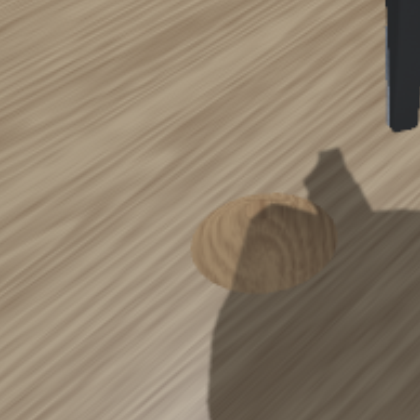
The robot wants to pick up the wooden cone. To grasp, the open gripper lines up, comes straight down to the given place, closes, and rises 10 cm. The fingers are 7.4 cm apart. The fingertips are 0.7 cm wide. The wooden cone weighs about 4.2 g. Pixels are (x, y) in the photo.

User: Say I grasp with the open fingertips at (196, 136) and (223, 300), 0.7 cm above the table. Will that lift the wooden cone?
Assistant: No
